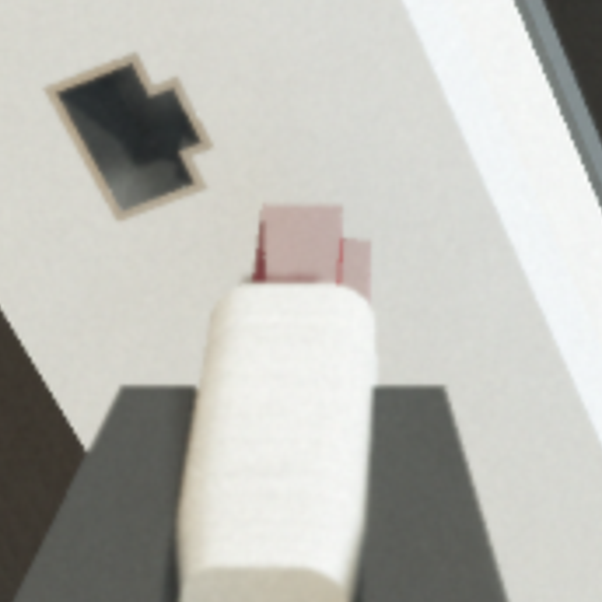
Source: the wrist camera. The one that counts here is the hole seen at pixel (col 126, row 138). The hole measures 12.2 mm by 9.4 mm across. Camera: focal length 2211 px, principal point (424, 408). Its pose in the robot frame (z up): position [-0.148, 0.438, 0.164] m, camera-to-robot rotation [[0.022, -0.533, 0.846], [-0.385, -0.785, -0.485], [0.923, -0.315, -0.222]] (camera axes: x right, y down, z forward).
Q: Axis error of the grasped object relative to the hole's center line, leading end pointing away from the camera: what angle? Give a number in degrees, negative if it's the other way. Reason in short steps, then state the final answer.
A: Leading end at (305, 262)
30 mm back along its center line: (282, 482)
If it were straight, that would be at (279, 466)
The difference has a component of 16.0 px further from the camera
At about 11.37 px/mm, that's 16.0 / 11.37 = 1.4 mm
Its rear end leans asin(1.4 / 30) = 3° that way, so its leading end points nearer to the camera
=> -3
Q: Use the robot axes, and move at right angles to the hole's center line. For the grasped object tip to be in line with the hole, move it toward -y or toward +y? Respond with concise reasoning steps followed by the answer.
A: Move to the right ≈ -16.7 mm, along [0.01, -0.58, 0.81]
Move further from the camera ≈ -3.6 mm, along [0.01, -0.81, -0.58]
y: -16.7 × -0.58 + -3.6 × -0.81 = 12.6 mm
=> +y
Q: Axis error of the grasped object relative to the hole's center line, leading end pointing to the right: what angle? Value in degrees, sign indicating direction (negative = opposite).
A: -1
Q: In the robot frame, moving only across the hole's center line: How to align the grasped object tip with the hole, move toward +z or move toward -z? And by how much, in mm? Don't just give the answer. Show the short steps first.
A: Move to the right ≈ -16.7 mm, along [0.01, -0.58, 0.81]
Move further from the camera ≈ -3.6 mm, along [0.01, -0.81, -0.58]
z: -16.7 × 0.81 + -3.6 × -0.58 = -11.4 mm
=> 11.4 mm -z
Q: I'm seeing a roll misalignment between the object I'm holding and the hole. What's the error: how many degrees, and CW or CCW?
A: 23° CW
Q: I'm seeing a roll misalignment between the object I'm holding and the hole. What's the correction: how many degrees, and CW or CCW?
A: 23° CCW
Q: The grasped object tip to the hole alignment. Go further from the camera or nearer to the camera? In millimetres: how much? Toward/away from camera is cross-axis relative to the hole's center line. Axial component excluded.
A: 3.6 mm nearer
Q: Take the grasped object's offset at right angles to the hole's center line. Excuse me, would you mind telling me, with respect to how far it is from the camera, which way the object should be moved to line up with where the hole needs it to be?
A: Nearer the camera
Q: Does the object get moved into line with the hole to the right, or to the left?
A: left
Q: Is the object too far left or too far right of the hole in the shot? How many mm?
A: Right, 16.7 mm
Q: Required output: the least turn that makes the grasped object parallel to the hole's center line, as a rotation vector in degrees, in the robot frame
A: [0, 1, -3]
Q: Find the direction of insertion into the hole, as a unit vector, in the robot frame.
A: [1.00, 0.01, 0.00]
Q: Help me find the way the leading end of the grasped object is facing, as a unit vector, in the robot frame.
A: [1.00, 0.06, 0.01]
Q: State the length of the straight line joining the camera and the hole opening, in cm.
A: 19.1 cm
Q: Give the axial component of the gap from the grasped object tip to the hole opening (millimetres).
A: 8.1
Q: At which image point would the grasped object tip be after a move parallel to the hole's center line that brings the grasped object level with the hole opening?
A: (310, 216)
